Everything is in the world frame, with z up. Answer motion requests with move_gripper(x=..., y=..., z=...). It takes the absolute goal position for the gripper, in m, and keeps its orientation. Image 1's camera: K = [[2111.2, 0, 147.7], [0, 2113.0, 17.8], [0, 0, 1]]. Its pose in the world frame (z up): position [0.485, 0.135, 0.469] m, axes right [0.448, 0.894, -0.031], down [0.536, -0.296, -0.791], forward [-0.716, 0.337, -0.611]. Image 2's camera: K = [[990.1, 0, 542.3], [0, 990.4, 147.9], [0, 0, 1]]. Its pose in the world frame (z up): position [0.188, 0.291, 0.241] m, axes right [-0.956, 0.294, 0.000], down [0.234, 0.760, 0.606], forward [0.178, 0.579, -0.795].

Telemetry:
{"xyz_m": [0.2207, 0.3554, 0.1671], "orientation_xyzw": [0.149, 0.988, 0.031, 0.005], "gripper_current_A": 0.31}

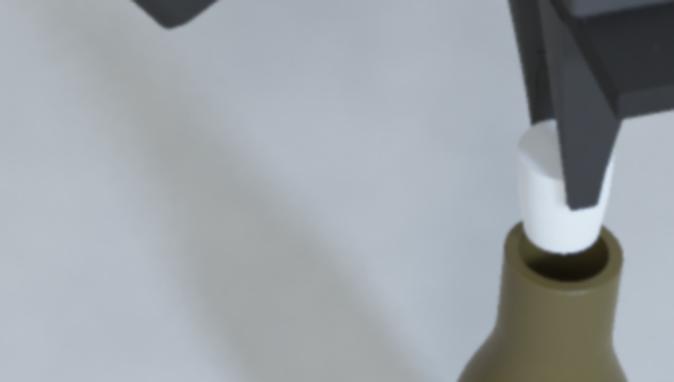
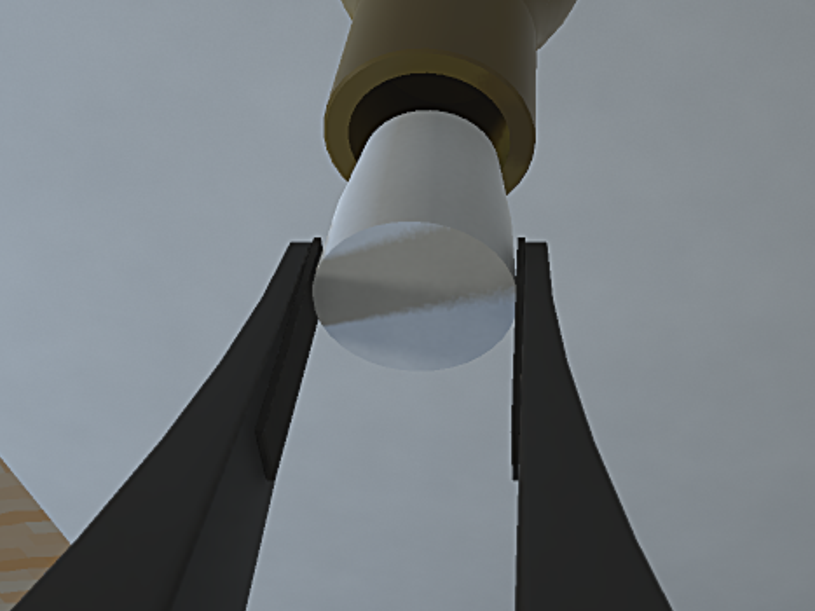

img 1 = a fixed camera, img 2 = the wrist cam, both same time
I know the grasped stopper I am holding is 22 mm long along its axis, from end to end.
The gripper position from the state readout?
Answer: [0.2207, 0.3554, 0.1671]
